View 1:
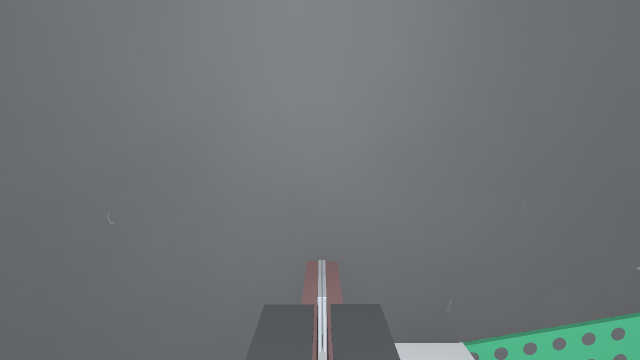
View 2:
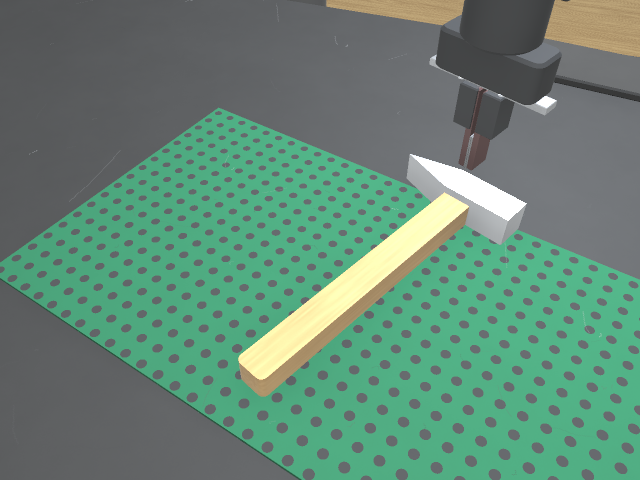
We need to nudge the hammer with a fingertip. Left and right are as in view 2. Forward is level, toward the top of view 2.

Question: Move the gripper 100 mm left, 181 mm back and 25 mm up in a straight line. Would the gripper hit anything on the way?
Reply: Yes.
